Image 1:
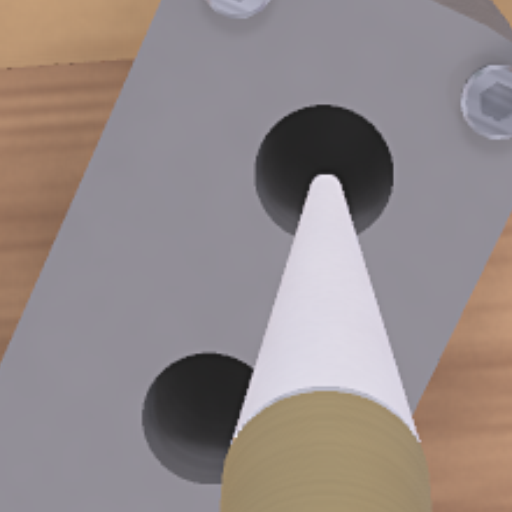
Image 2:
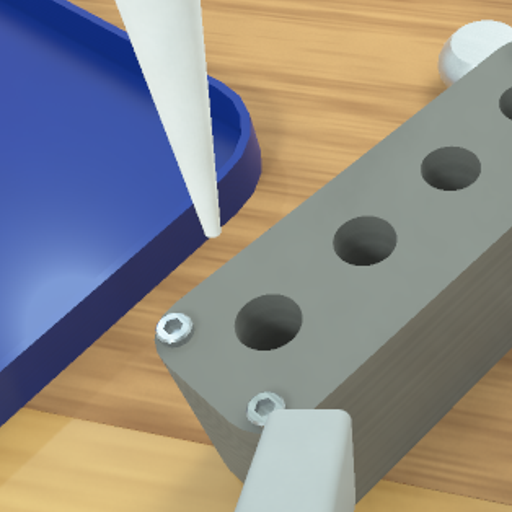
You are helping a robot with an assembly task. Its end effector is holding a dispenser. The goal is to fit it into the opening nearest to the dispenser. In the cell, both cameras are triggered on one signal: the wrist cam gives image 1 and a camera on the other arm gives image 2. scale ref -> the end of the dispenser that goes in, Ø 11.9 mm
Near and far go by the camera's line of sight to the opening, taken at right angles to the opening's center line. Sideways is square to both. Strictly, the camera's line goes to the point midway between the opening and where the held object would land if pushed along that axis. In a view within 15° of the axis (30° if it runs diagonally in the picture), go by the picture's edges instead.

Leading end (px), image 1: (325, 188)
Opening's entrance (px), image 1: (324, 174)
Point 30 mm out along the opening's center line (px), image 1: (312, 234)
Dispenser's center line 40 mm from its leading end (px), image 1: (325, 433)
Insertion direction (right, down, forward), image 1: [0.03, -0.22, 0.98]
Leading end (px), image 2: (213, 232)
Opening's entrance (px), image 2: (268, 321)
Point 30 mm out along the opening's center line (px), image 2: (227, 214)
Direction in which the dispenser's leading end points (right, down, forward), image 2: [0.00, 0.72, 0.69]
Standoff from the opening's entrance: 29.3 mm
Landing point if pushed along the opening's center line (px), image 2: (255, 335)
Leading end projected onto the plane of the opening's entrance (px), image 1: (335, 135)

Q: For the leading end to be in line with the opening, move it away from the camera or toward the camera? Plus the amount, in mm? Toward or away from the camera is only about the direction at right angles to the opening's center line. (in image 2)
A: Away, 2.0 mm

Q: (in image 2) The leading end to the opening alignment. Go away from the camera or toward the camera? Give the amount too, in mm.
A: Away, 2.0 mm

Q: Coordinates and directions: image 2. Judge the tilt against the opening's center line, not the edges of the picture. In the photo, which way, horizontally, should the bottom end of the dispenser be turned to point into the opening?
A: Right

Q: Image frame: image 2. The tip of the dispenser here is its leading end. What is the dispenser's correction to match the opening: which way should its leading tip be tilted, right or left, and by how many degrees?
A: Right, 7.3 degrees

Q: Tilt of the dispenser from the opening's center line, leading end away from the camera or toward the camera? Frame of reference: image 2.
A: Toward

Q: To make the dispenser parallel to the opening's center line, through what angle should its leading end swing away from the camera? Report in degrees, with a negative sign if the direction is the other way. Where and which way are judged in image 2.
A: 10.8
